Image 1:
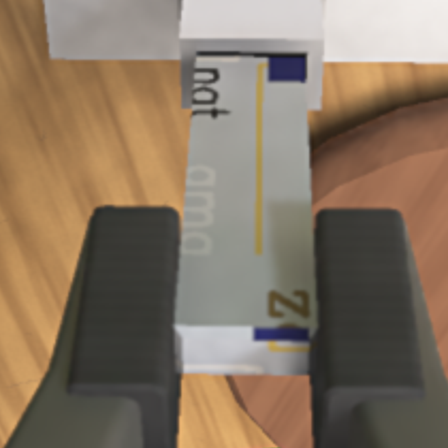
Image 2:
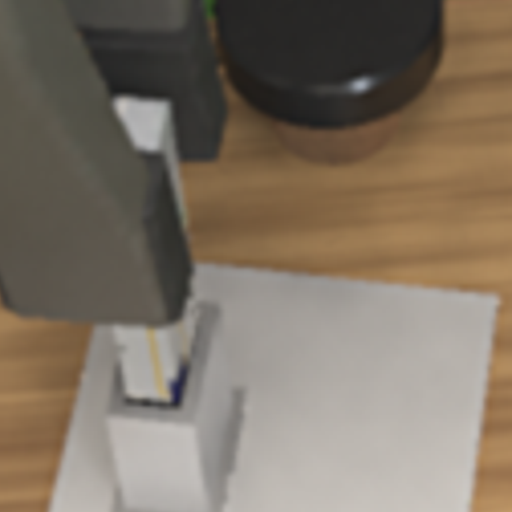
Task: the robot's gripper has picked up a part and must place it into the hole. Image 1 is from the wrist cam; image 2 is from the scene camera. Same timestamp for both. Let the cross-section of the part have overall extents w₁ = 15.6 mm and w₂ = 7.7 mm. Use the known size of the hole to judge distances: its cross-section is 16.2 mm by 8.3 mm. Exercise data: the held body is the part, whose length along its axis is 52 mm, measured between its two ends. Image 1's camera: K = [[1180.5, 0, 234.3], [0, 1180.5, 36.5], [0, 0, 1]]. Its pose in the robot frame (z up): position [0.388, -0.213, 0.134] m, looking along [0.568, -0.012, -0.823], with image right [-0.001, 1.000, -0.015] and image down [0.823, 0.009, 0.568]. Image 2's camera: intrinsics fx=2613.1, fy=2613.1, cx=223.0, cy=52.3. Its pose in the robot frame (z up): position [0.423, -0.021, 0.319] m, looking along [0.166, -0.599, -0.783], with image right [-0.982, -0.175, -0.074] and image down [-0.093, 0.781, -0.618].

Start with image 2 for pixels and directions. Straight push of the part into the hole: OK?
Yes. It's lined up and straight, so push it straight in.
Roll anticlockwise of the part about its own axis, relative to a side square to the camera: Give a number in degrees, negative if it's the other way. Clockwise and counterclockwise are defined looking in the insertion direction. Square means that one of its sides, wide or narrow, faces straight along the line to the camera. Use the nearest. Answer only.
-19
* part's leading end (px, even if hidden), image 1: (250, 74)
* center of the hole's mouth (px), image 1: (251, 74)
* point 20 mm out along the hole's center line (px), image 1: (251, 164)
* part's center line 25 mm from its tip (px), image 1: (248, 189)
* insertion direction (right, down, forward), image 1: [0.01, -0.57, 0.82]
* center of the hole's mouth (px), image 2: (163, 358)
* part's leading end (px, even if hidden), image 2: (164, 356)
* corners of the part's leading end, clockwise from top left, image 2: (153, 314), (192, 318), (175, 399), (135, 395)
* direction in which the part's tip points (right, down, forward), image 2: [0.07, 0.62, 0.78]
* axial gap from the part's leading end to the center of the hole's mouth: 0 mm
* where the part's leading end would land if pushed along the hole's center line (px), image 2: (164, 357)
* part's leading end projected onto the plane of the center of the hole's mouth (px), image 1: (250, 74)
